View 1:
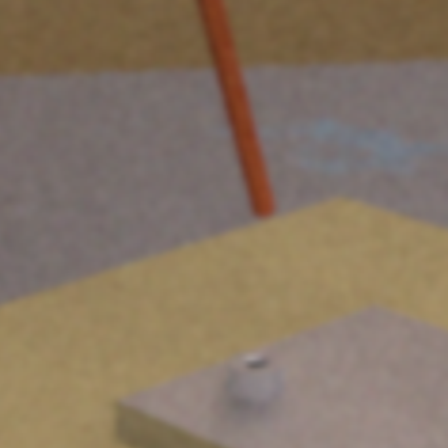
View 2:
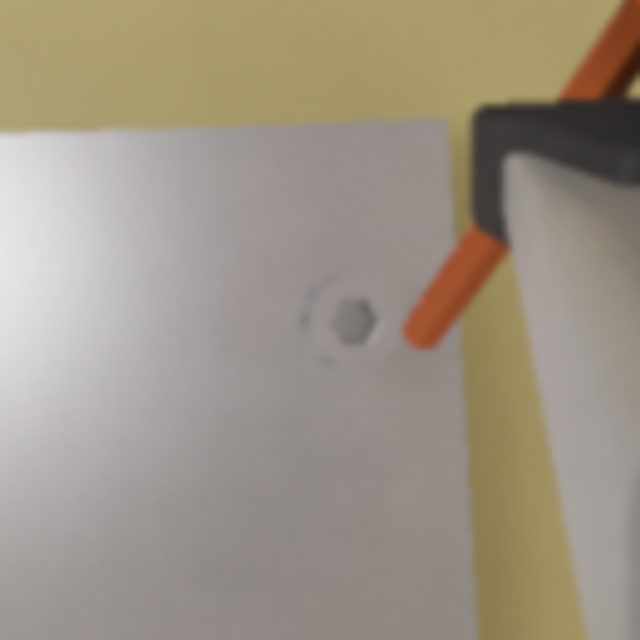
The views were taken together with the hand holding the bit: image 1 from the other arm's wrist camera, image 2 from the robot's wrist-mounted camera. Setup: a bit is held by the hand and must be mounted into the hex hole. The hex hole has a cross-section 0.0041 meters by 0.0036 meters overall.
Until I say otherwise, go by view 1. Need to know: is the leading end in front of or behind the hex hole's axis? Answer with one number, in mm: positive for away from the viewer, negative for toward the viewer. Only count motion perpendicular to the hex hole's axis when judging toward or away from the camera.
0.0
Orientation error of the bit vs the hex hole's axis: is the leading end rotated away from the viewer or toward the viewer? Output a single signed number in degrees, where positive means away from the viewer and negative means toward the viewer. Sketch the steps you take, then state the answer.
If it were straight, the bit would be seen about 72° from end-on
It's seen about 58° from end-on
Its rear end leans 72 - 58 = 14° toward the viewer, so its leading end points away from the viewer
So: 14
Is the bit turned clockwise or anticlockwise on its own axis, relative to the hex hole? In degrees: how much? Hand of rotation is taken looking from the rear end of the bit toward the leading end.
Hard to tell from this view: probably between 5 degrees clockwise and 26 degrees anticlockwise. A closer look or another angle would help.
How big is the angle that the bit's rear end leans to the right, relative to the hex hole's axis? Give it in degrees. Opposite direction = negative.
-15
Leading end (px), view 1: x=265, y=212
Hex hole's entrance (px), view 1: x=256, y=361
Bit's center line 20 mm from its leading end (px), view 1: x=233, y=90
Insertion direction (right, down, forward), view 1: [0.00, 0.87, 0.49]
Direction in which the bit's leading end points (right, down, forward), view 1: [0.28, 0.71, 0.65]
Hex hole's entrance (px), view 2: x=357, y=321
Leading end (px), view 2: x=421, y=331
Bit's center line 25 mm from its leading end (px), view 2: x=508, y=211
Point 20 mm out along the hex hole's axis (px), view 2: x=413, y=329
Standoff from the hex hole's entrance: 22.7 mm
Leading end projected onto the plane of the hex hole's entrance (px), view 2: x=356, y=322
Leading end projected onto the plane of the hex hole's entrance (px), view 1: x=257, y=361
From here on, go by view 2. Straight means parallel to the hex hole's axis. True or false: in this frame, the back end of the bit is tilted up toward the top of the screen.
True
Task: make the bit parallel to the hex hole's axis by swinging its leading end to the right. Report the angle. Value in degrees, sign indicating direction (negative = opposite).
0
